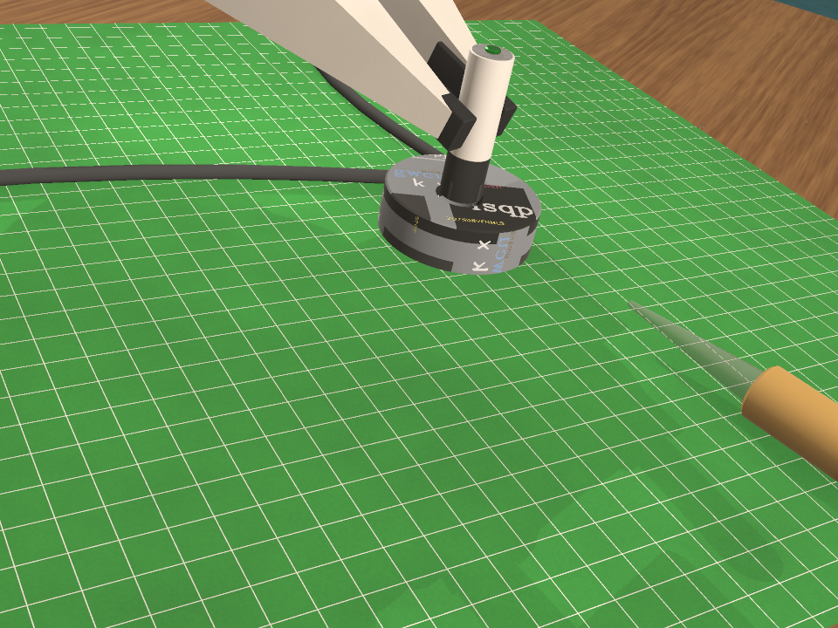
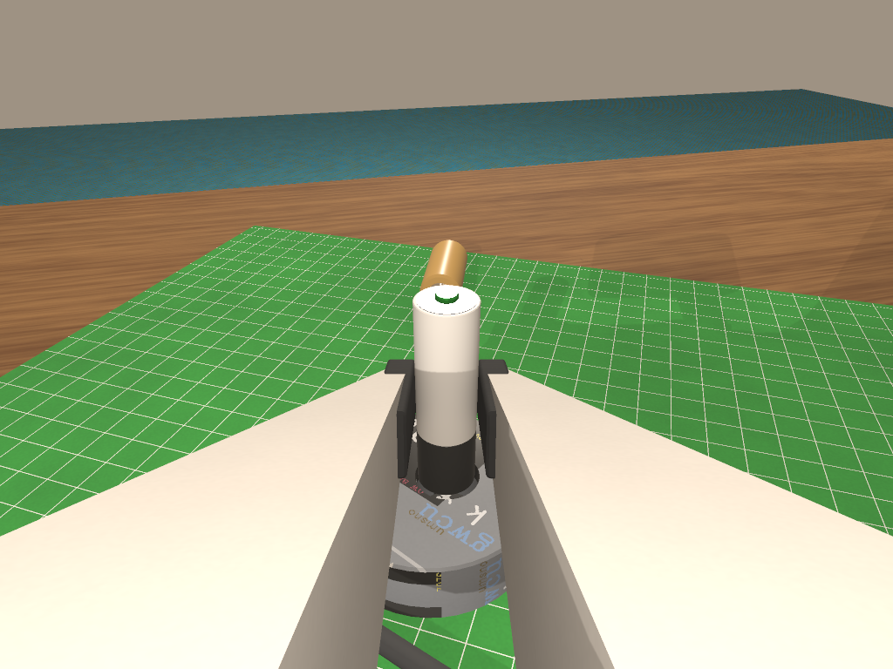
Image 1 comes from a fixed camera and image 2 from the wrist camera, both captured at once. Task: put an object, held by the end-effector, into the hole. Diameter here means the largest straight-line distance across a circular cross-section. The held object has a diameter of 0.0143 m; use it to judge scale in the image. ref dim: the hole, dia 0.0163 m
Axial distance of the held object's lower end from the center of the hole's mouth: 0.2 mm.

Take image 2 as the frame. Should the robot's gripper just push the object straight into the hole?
Yes. It's lined up and straight, so slide it straight in.

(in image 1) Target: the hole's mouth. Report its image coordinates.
(459, 194)

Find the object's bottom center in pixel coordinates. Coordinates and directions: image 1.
(459, 194)

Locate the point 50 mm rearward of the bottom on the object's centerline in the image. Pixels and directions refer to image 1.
(492, 51)

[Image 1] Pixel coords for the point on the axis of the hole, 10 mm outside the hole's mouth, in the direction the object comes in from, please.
(465, 168)

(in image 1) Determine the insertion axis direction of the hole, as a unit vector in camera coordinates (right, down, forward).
[-0.18, 0.82, 0.55]

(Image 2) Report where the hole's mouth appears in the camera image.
(447, 475)

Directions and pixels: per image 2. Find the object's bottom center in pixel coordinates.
(446, 475)

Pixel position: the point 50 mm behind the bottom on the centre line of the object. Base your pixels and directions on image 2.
(446, 299)

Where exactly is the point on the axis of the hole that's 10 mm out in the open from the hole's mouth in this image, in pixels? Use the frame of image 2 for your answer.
(447, 445)

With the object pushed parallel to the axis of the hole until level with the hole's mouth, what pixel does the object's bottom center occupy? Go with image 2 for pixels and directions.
(446, 475)

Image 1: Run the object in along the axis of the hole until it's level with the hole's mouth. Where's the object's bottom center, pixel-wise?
(459, 194)
